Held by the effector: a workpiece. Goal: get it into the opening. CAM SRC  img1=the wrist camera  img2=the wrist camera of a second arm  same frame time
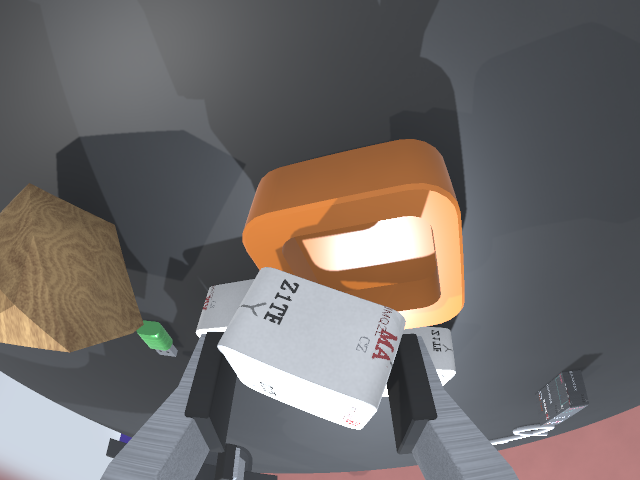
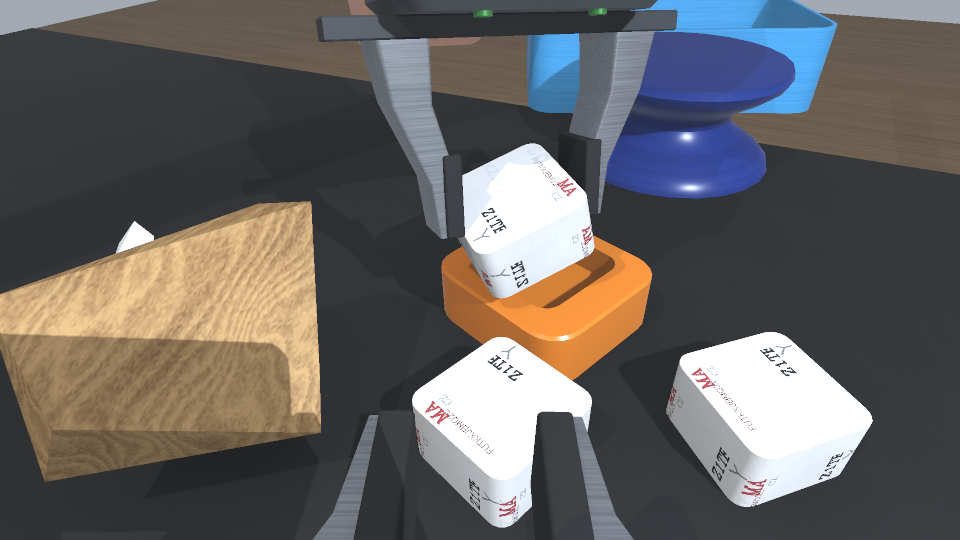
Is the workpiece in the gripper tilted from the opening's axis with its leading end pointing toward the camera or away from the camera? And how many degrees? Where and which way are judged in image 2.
away, 14°
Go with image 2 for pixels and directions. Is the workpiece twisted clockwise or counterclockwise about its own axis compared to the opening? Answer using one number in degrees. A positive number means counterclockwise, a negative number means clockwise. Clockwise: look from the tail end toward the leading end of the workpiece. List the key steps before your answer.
Across its leading end, its midline runs from (474, 266) to (571, 216)
Matched to the opening, that would run from (484, 277) to (559, 207)
So it's rolled about 21° clockwise
Final answer: -21
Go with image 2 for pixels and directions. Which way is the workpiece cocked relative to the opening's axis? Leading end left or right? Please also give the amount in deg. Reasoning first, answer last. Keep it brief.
Leading end at (523, 241)
20 mm back along its center line: (510, 199)
If it were straight, that would be at (524, 190)
The difference has a component of 13.0 px left
At about 3.08 px/mm, that's 13.0 / 3.08 = 4.2 mm
Its tail end leans asin(4.2 / 20) = 12° that way, so its leading end points right
Final answer: right, 12°
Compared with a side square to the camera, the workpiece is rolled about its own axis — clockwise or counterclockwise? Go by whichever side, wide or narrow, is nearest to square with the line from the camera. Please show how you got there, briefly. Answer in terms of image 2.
Across its leading end, its midline runs from (474, 266) to (571, 216)
Square to the camera, that would run from (470, 256) to (576, 225)
So it's rolled about 14° counterclockwise
Final answer: counterclockwise
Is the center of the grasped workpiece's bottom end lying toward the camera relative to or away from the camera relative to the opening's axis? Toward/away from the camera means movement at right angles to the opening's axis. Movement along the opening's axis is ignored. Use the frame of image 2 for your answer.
toward
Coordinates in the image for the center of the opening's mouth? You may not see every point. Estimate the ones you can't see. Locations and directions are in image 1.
(367, 276)
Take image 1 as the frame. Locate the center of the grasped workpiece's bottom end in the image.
(328, 322)
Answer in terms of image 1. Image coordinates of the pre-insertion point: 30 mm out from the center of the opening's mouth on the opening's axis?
(367, 370)
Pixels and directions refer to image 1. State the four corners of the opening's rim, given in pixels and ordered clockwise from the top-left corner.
(274, 240), (430, 211), (442, 304), (322, 320)
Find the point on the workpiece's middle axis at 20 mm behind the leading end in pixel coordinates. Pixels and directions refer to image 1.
(300, 386)
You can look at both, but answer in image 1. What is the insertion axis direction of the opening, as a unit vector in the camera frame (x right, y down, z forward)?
[0.08, -0.73, 0.68]
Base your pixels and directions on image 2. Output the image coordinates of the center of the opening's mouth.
(543, 261)
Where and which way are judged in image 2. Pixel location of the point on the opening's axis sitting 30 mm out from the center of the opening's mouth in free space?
(547, 190)
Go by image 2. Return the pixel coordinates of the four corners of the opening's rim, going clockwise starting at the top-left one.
(464, 261), (540, 220), (622, 262), (546, 313)
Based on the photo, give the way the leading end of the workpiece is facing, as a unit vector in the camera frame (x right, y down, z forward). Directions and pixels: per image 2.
[0.25, 0.63, 0.74]
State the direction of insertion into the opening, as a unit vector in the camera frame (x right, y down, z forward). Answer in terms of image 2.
[0.02, 0.80, 0.60]
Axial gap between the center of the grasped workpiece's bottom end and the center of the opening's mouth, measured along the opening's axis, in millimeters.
14.4 mm
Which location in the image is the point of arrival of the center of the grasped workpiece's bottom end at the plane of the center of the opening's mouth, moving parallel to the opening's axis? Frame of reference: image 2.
(522, 274)
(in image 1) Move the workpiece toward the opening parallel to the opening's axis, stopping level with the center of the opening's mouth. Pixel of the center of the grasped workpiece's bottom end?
(331, 281)
